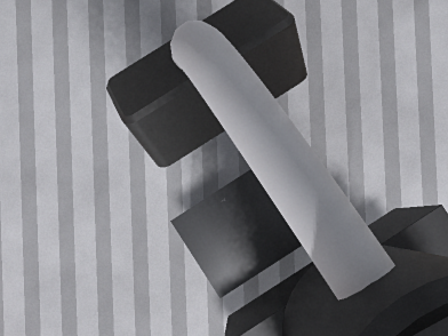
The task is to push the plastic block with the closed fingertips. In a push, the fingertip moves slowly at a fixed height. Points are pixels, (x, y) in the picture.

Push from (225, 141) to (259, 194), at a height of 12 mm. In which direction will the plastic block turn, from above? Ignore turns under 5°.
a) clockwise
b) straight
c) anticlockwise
a
